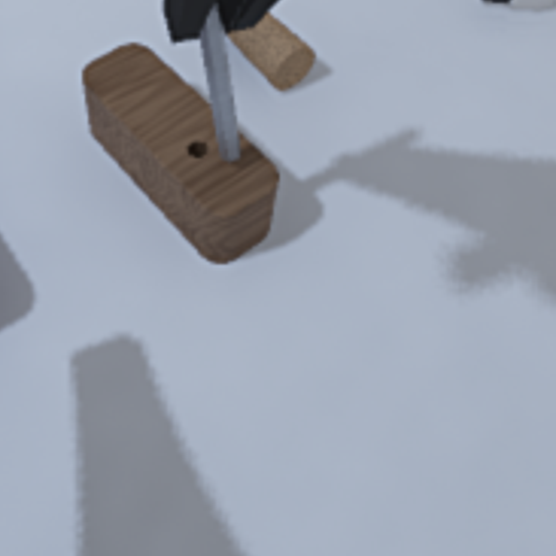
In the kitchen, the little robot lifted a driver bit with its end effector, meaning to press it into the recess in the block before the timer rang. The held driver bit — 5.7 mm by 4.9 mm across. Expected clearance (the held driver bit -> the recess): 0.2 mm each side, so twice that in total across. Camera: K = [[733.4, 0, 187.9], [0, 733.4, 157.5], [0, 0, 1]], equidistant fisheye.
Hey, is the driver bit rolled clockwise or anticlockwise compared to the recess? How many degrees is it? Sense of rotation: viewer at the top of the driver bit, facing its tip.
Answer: Hard to tell from this view: probably between 31° clockwise and 10° anticlockwise. I'd look again from closer, or from another side.

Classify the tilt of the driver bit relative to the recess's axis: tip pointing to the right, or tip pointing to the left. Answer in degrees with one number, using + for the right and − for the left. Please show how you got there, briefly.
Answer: Tip at (230, 154)
30 mm back along its center line: (217, 68)
If it were straight, that would be at (237, 72)
The difference has a component of 20.4 px to the left
At about 4.47 px/mm, that's 20.4 / 4.47 = 4.6 mm
Its top leans asin(4.6 / 30) = 9° that way, so its tip points to the right
Answer: 9

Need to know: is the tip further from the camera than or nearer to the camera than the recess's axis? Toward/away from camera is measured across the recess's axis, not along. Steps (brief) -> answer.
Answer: Tip at (230, 154), recess at (197, 149)
Gap along the axis ≈ 3.8 mm
Pushed straight in, it lands at (230, 163)
Its miss has a component of 12.4 px nearer to the camera
Scale that way ≈ 3.04 px/mm
Offset = 12.4 / 3.04 = 4.1 mm
Answer: Nearer
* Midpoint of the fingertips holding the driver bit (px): (207, 21)
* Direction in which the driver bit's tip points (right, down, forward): [0.14, 0.64, 0.76]
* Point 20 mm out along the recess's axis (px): (199, 98)
